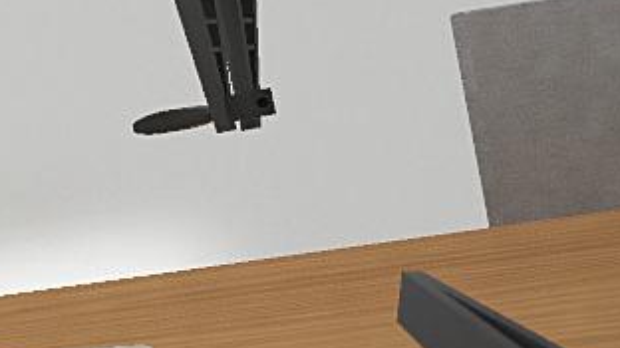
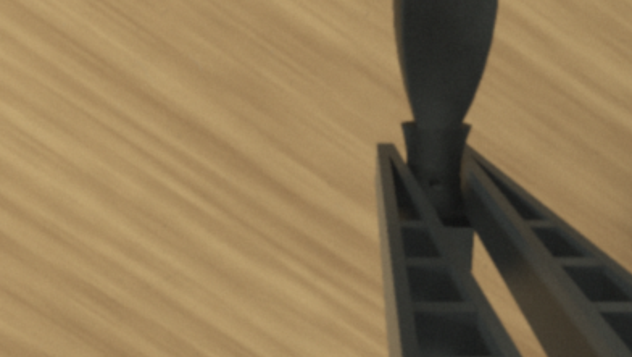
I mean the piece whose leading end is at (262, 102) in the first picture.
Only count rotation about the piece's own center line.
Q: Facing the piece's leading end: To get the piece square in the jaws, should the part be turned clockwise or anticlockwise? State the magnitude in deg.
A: 3 degrees clockwise
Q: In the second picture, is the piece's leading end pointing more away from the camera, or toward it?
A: away
